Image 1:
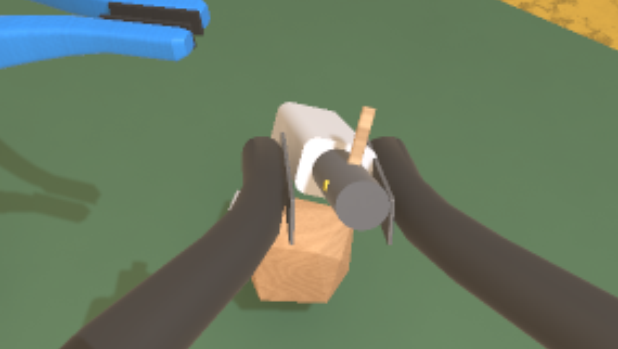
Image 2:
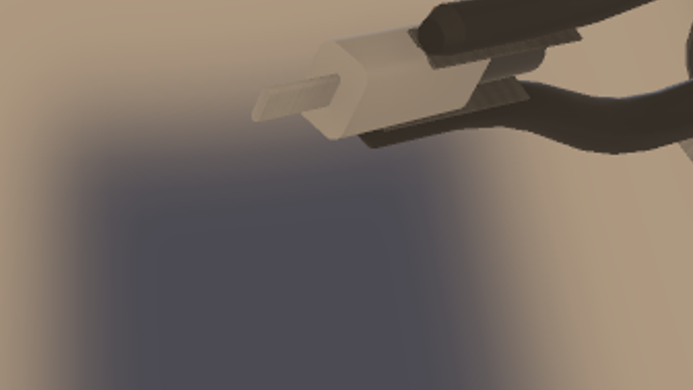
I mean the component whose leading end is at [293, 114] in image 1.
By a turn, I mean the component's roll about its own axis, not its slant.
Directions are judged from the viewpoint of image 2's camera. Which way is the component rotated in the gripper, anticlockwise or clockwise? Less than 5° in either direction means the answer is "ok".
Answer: anticlockwise
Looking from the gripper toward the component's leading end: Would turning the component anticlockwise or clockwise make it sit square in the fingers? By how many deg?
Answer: anticlockwise, 13.4°
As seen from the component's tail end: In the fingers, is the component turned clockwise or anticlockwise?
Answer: clockwise
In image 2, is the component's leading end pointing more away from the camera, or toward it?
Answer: toward
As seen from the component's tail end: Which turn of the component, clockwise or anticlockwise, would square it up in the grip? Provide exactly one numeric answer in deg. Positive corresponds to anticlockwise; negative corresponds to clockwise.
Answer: +13.4
